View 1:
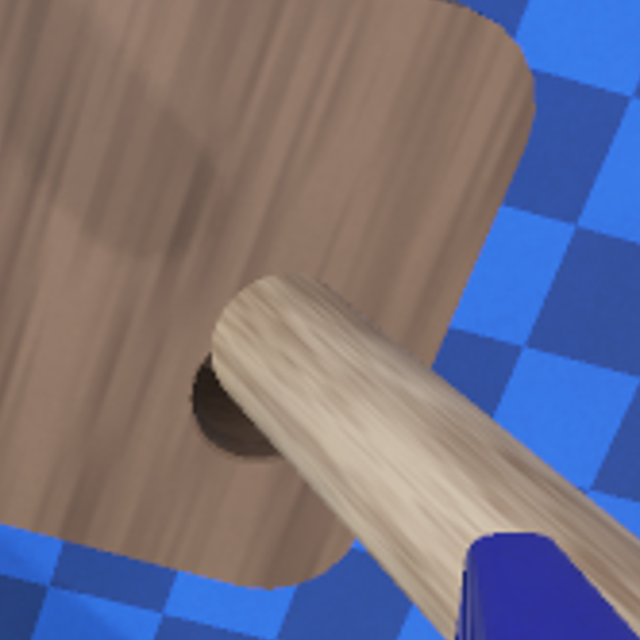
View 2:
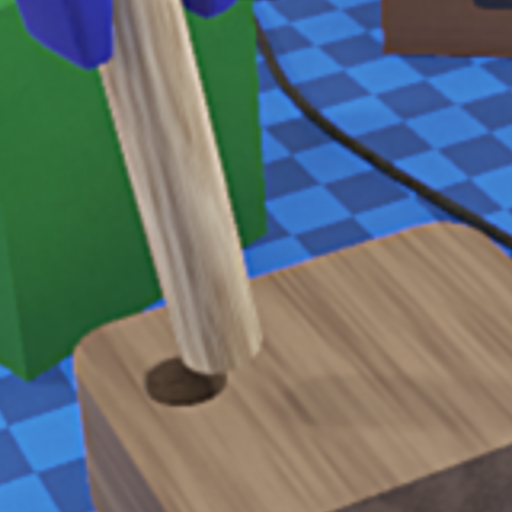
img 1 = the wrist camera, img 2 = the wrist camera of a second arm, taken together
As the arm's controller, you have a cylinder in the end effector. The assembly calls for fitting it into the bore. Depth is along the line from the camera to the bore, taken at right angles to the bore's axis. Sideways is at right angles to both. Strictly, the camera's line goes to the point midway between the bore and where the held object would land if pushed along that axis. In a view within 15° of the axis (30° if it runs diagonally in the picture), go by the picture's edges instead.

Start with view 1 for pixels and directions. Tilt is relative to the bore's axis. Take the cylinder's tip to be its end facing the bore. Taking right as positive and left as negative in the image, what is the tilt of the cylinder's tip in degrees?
-9°
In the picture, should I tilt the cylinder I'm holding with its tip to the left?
No
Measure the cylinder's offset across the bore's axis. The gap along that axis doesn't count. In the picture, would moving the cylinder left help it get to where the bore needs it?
Yes
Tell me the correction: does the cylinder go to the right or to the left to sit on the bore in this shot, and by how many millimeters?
To the left, 3.1 millimeters
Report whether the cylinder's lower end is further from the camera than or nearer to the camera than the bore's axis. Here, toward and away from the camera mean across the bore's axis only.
Nearer
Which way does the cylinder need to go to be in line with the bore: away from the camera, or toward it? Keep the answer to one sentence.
It needs to go away from the camera.
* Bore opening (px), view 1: (260,396)
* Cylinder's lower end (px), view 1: (281,342)
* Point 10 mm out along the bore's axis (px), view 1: (279,441)
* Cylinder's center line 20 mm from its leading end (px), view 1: (379,437)
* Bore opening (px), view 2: (185,378)
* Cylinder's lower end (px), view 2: (221,343)
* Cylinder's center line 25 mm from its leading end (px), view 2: (182,198)
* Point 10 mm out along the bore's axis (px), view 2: (179,319)
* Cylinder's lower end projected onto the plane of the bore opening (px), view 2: (225,402)
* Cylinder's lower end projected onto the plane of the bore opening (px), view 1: (261,303)
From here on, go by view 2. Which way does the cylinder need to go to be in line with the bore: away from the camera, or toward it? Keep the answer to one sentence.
It needs to go away from the camera.
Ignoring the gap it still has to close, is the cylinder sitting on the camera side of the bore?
Yes
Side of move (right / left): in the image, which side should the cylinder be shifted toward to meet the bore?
Left
